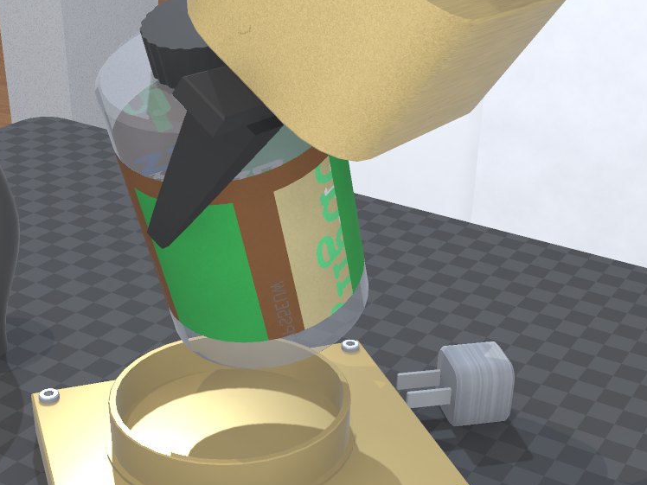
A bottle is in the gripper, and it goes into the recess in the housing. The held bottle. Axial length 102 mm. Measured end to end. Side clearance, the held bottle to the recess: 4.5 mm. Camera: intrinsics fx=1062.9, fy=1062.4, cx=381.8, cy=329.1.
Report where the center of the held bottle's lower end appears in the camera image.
(271, 301)
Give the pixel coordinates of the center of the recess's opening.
(231, 392)
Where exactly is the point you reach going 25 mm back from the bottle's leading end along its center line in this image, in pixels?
(257, 243)
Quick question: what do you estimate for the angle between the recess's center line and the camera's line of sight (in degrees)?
57
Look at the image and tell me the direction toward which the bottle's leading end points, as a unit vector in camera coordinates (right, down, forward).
[0.11, 0.71, 0.69]
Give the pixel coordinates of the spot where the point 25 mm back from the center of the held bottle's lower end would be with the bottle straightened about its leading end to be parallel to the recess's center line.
(271, 231)
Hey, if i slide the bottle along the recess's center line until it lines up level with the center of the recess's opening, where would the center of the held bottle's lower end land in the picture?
(271, 366)
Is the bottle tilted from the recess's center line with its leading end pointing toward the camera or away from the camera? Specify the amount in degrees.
14 degrees away
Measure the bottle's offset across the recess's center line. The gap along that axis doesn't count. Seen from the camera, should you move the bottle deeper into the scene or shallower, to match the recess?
Shallower
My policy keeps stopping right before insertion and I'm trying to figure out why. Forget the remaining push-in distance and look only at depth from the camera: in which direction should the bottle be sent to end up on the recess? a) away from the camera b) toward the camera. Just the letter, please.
b
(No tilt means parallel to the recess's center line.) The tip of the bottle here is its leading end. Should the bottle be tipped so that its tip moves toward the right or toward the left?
Its tip should move toward the left.
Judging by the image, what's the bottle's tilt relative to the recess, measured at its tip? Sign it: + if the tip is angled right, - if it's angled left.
11°
